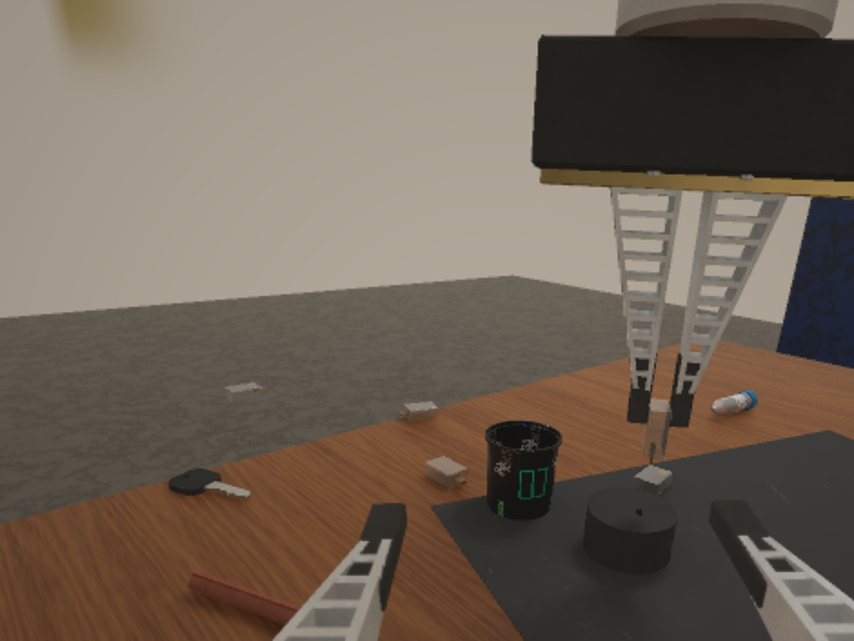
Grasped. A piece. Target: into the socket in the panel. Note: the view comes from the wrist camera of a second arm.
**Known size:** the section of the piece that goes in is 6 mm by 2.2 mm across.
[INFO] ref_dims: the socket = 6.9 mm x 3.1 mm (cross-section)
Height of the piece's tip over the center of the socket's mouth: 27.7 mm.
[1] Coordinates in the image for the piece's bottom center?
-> (650, 460)

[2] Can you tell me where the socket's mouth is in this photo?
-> (639, 512)

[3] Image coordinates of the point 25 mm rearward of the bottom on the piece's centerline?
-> (658, 411)

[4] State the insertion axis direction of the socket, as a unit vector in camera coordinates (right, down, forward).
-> [-0.05, 0.93, 0.37]

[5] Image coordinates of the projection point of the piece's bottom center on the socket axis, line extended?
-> (647, 460)

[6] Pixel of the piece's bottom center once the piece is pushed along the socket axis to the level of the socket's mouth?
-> (642, 512)

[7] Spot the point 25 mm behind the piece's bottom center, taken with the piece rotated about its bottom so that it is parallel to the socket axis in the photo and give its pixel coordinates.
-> (658, 411)

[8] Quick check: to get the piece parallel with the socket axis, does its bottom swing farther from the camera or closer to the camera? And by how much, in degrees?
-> closer, 2°

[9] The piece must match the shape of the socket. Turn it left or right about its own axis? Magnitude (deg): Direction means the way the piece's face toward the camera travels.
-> Hard to tell from this view: somewhere between 24° left and 40° right. A closer look or another angle would help.

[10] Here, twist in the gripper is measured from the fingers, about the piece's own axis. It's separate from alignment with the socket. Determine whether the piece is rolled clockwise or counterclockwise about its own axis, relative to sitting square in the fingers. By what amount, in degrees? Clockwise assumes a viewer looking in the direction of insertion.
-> Unclear from this view: somewhere between 11° clockwise and 53° counterclockwise. A closer look or another angle would help.

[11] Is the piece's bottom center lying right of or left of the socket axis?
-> right

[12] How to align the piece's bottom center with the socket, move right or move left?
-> left
